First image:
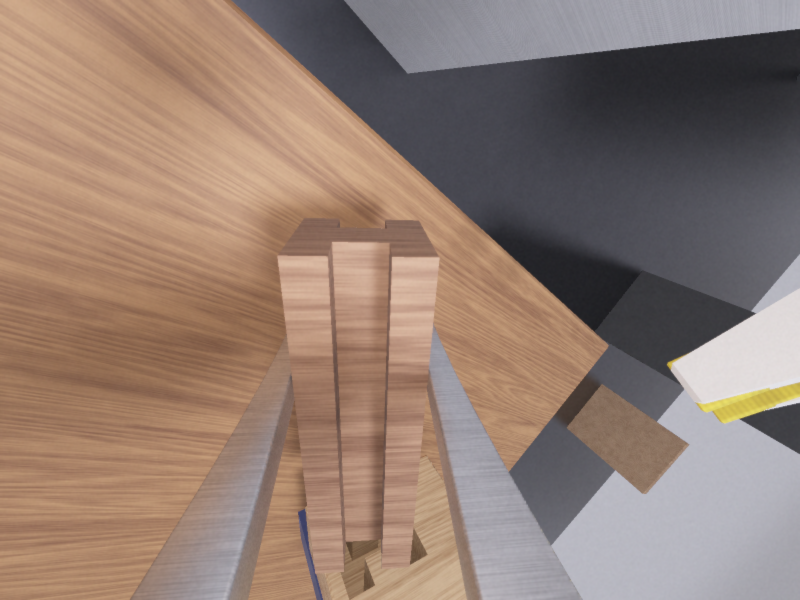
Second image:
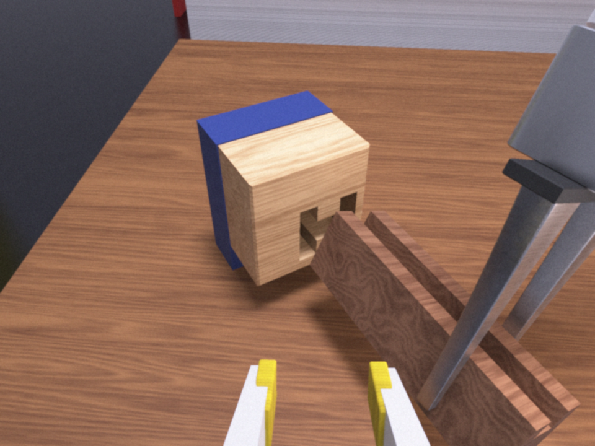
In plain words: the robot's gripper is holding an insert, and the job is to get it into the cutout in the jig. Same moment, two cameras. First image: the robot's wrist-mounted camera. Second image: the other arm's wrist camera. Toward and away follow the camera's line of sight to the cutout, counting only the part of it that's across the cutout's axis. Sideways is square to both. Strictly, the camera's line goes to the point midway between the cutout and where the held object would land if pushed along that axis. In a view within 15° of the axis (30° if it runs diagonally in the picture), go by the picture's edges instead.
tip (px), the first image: (363, 522)
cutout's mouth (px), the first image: (373, 534)
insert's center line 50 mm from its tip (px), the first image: (363, 449)
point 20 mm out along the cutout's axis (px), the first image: (374, 510)
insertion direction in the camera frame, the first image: [-0.07, 0.88, 0.47]
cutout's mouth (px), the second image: (327, 226)
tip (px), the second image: (347, 237)
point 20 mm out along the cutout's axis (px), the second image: (345, 246)
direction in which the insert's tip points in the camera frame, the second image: [-0.50, -0.61, 0.62]
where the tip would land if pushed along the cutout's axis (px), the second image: (335, 224)
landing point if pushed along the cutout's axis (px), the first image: (363, 538)

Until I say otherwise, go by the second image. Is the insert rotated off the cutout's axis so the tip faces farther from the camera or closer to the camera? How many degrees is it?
closer, 2.3°

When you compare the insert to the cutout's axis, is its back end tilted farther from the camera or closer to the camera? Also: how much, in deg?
farther, 2.3°

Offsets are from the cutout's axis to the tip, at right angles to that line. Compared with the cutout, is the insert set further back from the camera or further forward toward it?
Further back

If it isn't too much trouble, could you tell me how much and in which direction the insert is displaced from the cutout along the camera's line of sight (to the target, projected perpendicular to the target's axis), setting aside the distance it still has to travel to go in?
3.0 mm away from the camera

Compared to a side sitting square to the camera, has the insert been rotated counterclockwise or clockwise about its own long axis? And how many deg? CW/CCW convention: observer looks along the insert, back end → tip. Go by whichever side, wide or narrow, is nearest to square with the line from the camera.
counterclockwise, 34.7°

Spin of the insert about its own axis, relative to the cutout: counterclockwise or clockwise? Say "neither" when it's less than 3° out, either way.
clockwise

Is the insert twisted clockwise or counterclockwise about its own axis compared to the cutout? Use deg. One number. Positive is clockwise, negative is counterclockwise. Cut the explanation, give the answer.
23.3
